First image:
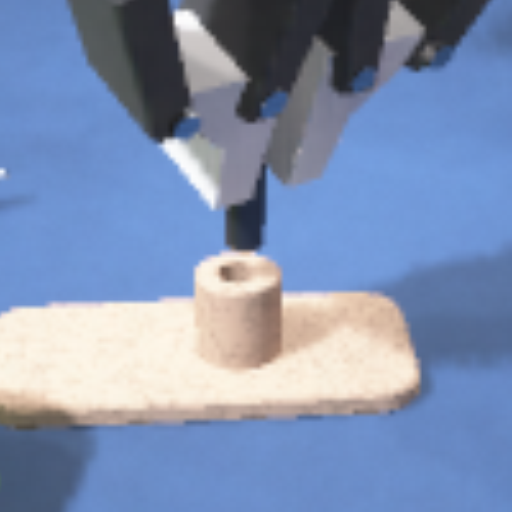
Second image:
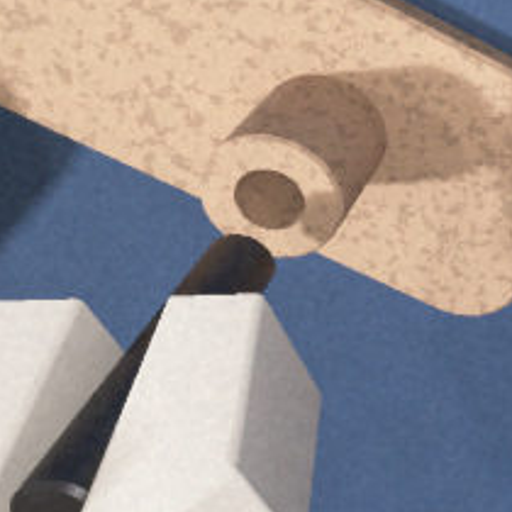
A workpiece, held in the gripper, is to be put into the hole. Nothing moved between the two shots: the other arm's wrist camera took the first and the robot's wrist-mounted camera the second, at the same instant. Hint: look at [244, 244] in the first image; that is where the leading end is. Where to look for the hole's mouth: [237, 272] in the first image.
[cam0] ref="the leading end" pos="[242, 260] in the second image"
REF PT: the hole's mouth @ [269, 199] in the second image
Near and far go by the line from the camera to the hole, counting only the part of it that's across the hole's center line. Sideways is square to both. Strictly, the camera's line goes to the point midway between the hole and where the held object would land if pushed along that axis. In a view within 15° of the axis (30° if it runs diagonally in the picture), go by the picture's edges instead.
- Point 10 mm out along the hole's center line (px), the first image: [236, 217]
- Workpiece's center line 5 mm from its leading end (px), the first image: [244, 216]
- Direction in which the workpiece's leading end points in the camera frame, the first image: [0.02, 0.91, 0.42]
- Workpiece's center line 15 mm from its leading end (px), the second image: [164, 369]
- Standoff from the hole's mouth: 6 mm
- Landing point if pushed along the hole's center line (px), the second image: [270, 223]
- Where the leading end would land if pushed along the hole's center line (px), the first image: [245, 279]
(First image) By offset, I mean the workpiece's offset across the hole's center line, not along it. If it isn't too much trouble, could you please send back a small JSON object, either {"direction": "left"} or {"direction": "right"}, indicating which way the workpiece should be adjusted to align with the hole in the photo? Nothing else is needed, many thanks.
{"direction": "left"}
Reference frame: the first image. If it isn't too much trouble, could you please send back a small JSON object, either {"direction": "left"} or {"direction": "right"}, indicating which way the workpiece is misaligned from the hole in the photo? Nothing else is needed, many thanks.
{"direction": "right"}
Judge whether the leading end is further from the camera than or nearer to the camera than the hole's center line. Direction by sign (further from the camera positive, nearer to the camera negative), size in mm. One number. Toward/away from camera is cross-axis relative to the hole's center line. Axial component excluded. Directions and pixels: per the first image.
-2
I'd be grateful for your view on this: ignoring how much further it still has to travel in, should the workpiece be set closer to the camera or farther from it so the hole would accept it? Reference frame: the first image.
farther
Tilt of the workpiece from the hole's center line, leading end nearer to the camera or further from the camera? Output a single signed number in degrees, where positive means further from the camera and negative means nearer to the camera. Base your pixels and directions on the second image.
2
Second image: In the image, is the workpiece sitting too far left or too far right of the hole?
Right
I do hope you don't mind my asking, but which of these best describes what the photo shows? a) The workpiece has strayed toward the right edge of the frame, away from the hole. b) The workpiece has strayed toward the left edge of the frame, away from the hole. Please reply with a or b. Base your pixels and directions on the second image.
a
